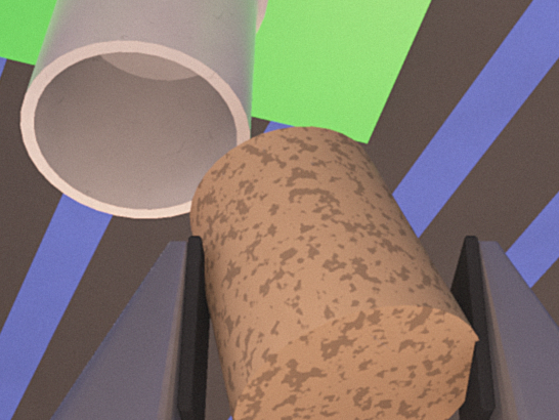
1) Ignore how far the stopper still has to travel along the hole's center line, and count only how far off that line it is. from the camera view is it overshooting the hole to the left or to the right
to the right
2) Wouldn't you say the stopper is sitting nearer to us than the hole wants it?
No
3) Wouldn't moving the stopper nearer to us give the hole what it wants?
Yes
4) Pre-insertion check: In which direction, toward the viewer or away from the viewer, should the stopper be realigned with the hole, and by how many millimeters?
Toward the viewer, 1.2 mm
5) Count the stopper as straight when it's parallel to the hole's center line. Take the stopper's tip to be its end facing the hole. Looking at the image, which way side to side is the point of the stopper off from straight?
Left
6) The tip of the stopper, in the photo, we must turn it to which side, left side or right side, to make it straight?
right
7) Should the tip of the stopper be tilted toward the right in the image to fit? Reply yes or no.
yes
